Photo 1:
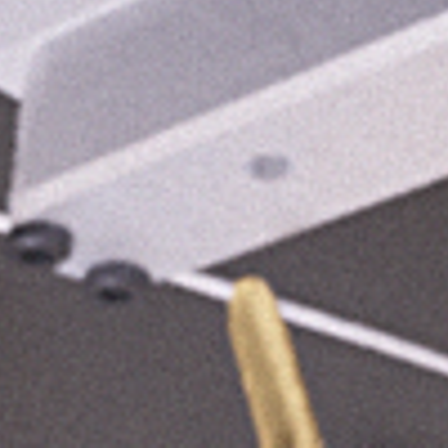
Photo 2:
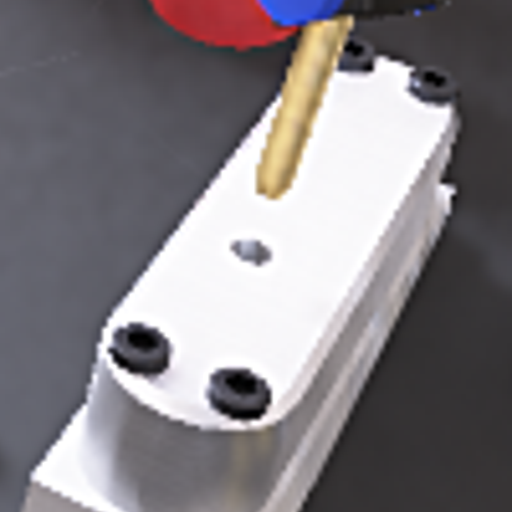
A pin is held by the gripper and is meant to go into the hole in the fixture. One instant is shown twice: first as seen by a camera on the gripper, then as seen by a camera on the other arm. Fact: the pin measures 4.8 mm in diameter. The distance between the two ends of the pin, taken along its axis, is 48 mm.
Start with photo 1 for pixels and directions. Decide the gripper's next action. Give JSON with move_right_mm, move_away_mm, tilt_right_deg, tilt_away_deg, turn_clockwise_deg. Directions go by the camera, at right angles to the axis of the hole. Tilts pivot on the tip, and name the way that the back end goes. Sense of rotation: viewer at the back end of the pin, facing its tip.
{"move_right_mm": 2.1, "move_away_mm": -2.4, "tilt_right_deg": -15, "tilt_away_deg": 14, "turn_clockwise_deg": 0}
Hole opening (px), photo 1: (269, 167)
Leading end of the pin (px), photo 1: (247, 291)
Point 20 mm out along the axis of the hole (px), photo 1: (270, 397)
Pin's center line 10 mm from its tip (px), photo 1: (277, 393)
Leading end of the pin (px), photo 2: (268, 195)
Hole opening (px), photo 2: (252, 251)
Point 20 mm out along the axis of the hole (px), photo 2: (293, 112)
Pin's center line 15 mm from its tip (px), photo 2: (310, 73)
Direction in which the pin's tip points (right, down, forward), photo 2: [-0.28, 0.94, 0.21]
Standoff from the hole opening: 10.3 mm
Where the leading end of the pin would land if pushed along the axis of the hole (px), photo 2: (247, 266)
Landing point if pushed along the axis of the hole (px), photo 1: (247, 179)
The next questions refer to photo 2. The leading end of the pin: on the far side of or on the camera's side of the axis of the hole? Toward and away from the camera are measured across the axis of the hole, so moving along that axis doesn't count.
Camera's side
